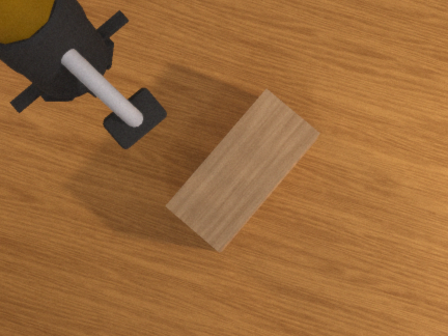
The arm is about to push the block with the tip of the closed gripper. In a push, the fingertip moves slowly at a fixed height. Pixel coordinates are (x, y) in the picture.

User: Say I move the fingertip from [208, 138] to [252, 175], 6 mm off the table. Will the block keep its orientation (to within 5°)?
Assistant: No
